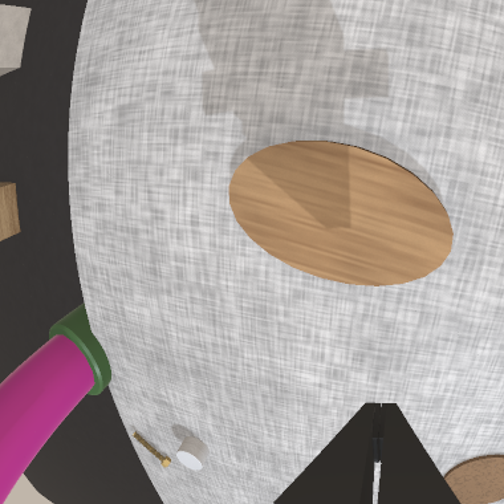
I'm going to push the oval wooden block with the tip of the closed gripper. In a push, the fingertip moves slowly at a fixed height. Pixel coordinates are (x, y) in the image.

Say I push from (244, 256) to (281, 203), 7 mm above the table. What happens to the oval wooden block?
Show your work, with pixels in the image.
In the image, it goes mostly up.
The center of mass is at (338, 213).
The push's line passes left of the center of mass.
Pushing up, left of the center of mass, turns it clockwise.
Answer: It slides, and turns clockwise by about 20° (seen from above).
